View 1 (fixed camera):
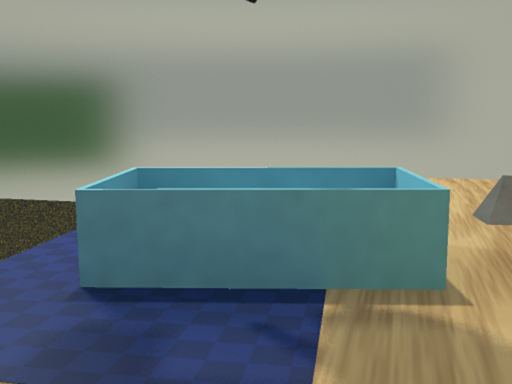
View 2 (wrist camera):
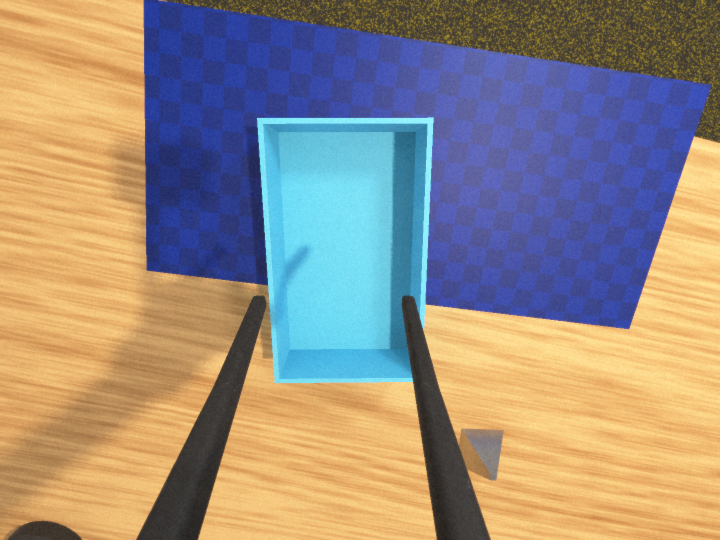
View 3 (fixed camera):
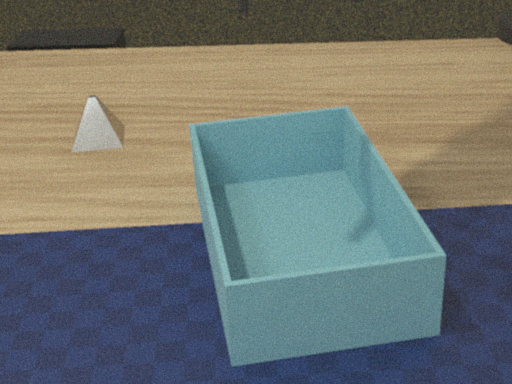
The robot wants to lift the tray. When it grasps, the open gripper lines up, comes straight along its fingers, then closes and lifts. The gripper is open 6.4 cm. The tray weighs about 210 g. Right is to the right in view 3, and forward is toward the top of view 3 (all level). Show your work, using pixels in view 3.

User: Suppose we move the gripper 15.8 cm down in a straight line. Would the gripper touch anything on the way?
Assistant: Path of the gripper's tip: (301, 7) to (306, 233)
Height above the table: 18.0 cm to 2.1 cm
Nothing is in the way.
Answer: No
